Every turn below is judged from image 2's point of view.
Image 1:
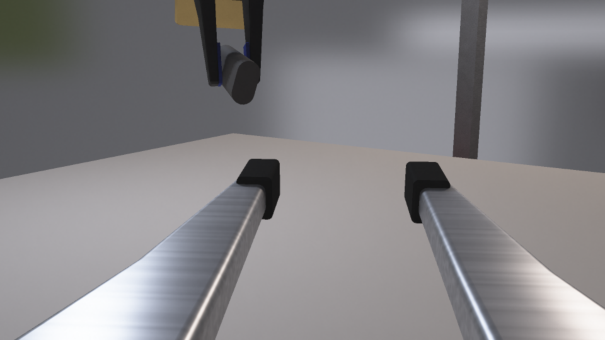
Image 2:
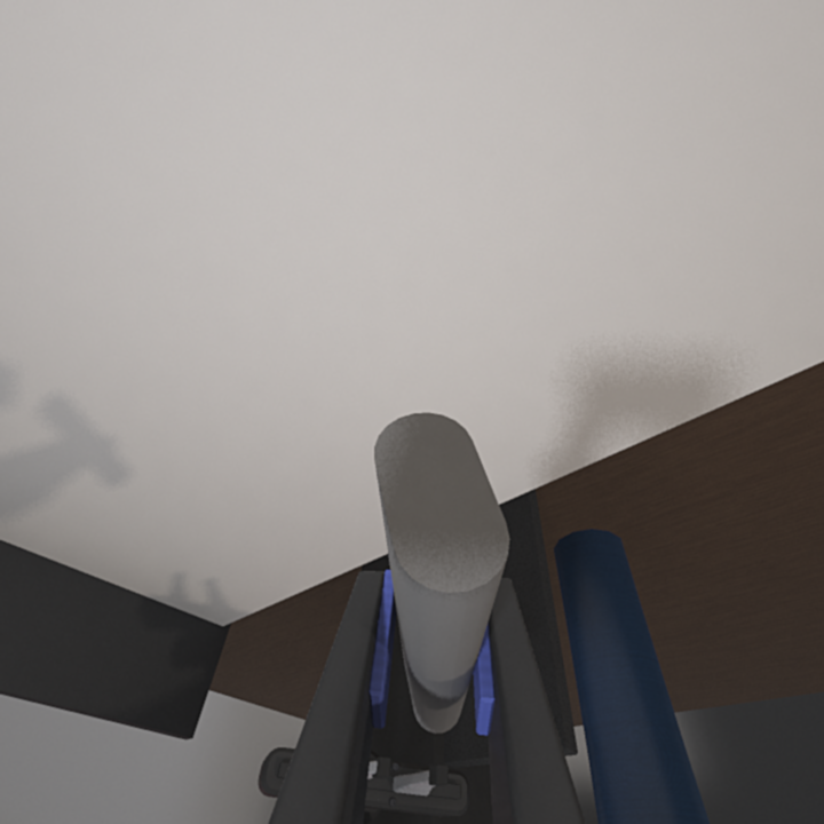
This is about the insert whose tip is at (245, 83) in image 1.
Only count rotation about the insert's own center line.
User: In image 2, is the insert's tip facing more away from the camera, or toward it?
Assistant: Away
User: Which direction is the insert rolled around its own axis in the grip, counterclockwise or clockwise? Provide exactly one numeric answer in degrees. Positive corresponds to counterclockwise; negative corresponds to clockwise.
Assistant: 16
